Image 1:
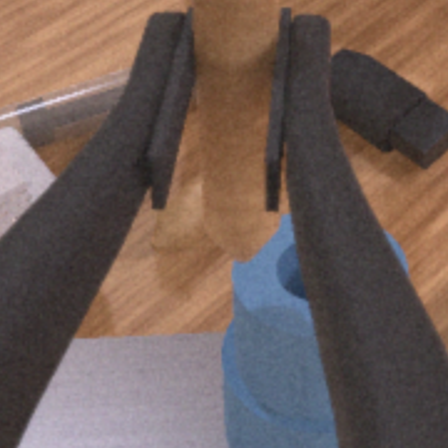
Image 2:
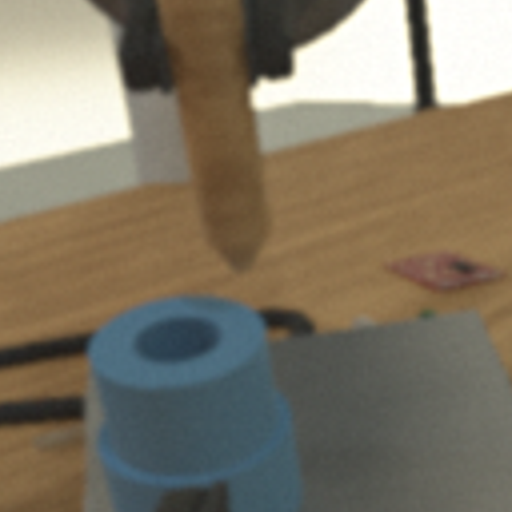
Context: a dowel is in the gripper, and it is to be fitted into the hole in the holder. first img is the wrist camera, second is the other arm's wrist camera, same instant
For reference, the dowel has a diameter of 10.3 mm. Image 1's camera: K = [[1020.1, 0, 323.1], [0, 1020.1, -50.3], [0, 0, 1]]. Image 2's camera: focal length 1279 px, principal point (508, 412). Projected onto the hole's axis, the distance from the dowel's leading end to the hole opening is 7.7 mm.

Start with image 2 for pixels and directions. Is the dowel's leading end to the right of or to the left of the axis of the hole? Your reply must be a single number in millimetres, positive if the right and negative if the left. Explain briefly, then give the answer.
Leading end at (242, 267), hole at (177, 339)
Gap along the axis ≈ 7.7 mm
Pushed straight in, it lands at (249, 311)
Its miss has a component of 75.7 px to the right
Scale that way ≈ 6.81 px/mm
Offset = 75.7 / 6.81 = 11.1 mm
=> 11.1

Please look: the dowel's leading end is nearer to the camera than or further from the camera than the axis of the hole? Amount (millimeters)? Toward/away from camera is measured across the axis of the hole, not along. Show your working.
Image 2: leading end at (242, 267), hole at (177, 339)
Image 1: leading end at (243, 255), hole at (320, 268)
Let g be the gap along the axis, d the offset away from image 2's camera, and s the offset to the right in image 2
s ≈ 11.1 mm
In image 2 it looks 8.9 mm out along the axis: 0.86 g + 0.51 d - 0.02 s = 8.9
In image 1 it looks 1.6 mm out along the axis: 0.72 g - 0.69 d - 0.07 s = 1.6
Solving: g = 7.8 mm, d = 4.7 mm
=> Further, 4.7 mm

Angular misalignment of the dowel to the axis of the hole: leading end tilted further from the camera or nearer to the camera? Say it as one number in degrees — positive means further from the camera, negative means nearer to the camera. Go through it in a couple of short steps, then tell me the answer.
If it were straight, the dowel would be seen about 62° from end-on
It's seen about 62° from end-on
Its tail end leans 62 - 62 = 0°
=> 0
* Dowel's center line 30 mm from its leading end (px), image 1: (237, 70)
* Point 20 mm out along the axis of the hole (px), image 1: (322, 157)
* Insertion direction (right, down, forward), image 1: [-0.01, 0.90, 0.44]
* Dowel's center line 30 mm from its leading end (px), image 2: (211, 74)
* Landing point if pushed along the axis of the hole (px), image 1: (244, 297)

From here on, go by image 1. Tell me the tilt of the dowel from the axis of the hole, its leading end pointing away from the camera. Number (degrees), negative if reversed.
0
